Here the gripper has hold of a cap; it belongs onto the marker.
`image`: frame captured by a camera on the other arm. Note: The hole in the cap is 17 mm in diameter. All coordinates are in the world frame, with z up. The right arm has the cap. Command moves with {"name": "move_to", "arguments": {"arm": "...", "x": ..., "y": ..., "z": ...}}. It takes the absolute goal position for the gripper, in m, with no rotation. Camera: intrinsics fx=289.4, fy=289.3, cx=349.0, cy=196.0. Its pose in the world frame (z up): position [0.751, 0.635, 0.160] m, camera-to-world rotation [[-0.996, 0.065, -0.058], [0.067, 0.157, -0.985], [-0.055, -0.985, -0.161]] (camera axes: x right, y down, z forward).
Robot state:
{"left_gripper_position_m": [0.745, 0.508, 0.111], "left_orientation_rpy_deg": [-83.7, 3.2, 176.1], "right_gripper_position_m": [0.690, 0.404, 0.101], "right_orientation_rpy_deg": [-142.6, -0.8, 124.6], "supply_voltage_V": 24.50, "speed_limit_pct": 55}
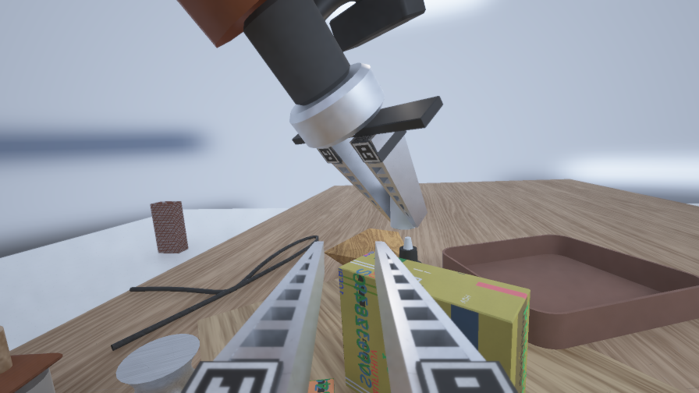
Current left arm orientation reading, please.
[-83.7, 3.2, 176.1]

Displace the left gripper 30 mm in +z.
{"name": "move_to", "arguments": {"arm": "left", "x": 0.745, "y": 0.508, "z": 0.141}}
